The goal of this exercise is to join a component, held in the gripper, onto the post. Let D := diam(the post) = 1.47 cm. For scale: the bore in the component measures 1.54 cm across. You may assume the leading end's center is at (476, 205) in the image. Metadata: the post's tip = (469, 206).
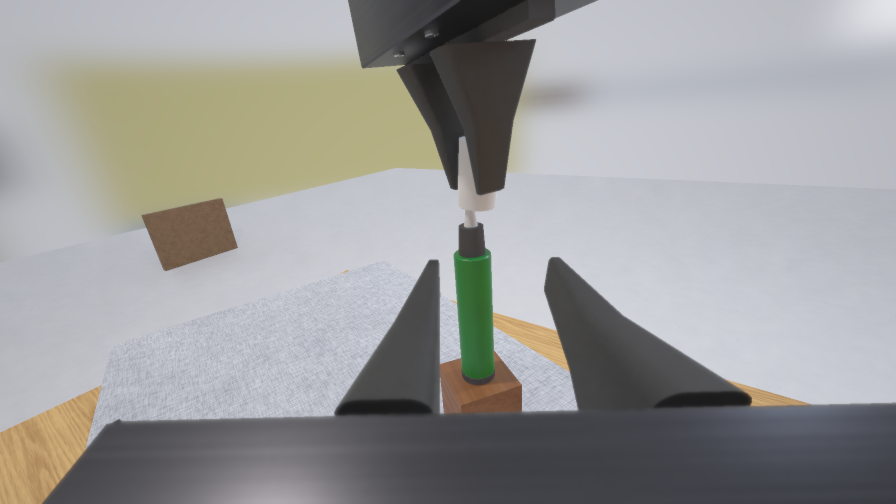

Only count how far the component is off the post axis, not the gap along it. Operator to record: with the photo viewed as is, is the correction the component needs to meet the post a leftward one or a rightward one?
Leftward
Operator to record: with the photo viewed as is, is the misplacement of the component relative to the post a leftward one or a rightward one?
Rightward
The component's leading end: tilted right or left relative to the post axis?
Left
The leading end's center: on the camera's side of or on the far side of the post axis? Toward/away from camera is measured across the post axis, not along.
Camera's side
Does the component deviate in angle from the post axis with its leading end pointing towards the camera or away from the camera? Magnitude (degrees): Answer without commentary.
Away, 4.0°
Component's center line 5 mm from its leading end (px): (477, 195)
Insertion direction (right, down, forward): [0.07, 0.92, 0.38]
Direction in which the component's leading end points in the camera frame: [-0.01, 0.89, 0.45]
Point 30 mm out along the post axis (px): (466, 146)
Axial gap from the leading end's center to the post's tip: 2 mm
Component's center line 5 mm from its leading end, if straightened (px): (476, 195)
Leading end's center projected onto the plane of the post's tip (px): (476, 209)
